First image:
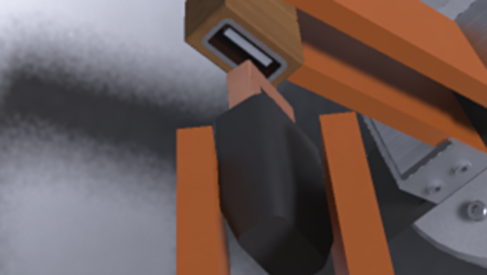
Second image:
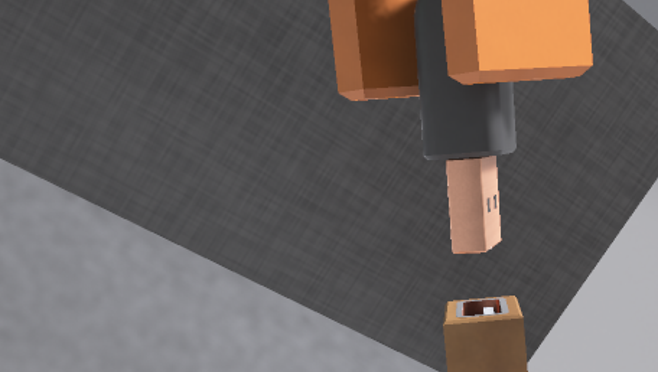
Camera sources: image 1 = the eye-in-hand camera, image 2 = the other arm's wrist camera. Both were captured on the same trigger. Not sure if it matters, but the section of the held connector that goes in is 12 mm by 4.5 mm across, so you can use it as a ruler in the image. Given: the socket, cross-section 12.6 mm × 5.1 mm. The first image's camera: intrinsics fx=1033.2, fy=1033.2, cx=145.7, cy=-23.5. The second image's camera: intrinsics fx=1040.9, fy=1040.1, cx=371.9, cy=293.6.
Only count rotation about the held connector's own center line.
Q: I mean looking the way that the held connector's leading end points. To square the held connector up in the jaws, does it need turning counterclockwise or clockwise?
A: Clockwise

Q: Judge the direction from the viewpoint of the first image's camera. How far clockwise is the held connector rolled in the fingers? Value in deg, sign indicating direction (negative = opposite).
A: -31

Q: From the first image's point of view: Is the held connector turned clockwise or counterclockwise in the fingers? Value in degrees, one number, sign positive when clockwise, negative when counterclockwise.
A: -31
